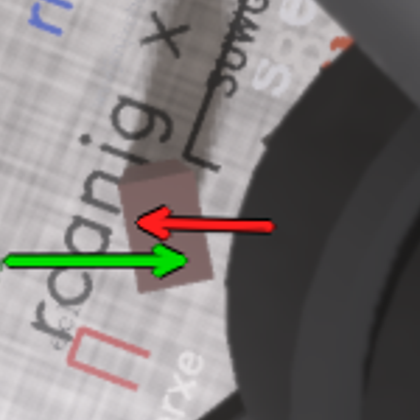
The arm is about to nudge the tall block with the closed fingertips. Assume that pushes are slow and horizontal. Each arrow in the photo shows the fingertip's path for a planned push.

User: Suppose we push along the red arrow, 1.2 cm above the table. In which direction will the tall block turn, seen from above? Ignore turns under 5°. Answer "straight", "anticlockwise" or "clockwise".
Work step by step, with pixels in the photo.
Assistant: The push goes from (269, 226) to (142, 222).
In the photo, it goes mostly left.
The center of mass is at (160, 212). Projected to the push's height, it's at (157, 202).
The push's line passes below the center of mass.
Pushing left, below the center of mass, turns it clockwise.
Answer: clockwise
